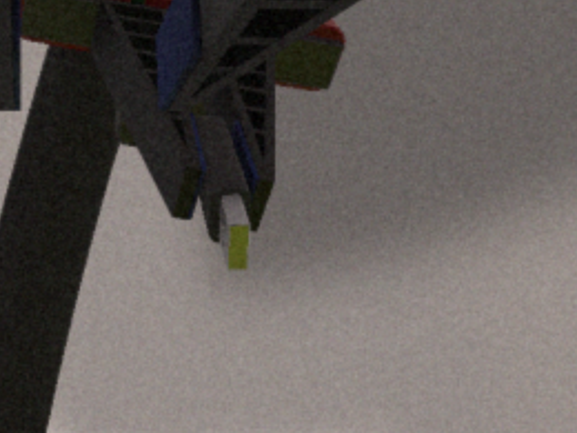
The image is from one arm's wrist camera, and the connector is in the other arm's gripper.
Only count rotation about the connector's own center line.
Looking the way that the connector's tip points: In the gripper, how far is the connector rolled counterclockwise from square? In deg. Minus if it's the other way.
-14
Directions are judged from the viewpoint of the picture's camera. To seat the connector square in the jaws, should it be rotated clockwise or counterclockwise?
Clockwise
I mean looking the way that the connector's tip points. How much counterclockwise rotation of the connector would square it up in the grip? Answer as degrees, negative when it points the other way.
14
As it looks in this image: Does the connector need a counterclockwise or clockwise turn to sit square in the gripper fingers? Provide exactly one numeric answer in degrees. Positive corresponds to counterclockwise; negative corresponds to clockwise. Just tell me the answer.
-14
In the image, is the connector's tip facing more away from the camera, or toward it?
Toward
